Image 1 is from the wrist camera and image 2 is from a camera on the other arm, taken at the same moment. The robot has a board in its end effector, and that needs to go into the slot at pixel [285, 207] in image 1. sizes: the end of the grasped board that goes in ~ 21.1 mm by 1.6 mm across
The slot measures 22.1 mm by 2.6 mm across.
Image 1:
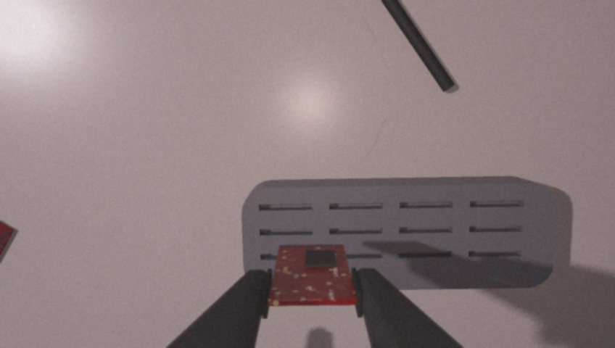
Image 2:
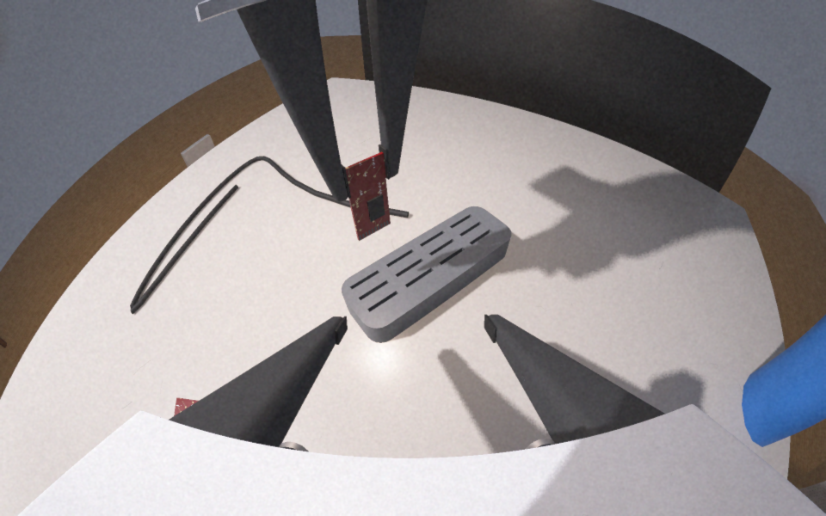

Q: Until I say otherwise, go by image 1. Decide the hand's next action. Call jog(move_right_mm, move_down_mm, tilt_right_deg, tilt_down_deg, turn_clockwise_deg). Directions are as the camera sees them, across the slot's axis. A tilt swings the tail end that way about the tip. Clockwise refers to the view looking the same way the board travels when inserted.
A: jog(-10.6, -4.5, 0, 0, 0)
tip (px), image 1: (311, 246)
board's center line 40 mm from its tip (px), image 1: (312, 291)
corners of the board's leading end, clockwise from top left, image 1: (279, 244), (343, 243), (343, 248), (279, 249)
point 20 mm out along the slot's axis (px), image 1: (282, 218)
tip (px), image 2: (374, 231)
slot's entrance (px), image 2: (364, 279)
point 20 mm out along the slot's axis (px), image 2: (360, 260)
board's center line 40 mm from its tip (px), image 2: (365, 173)
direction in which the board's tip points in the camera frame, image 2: [0.02, 0.63, 0.77]
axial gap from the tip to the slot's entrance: 42 mm
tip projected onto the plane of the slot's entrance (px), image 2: (381, 276)
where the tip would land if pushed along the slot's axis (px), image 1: (311, 217)

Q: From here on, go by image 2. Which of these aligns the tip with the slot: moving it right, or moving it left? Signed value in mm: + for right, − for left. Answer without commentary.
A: -12

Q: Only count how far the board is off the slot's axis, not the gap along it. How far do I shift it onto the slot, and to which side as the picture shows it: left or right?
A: 12 mm to the left
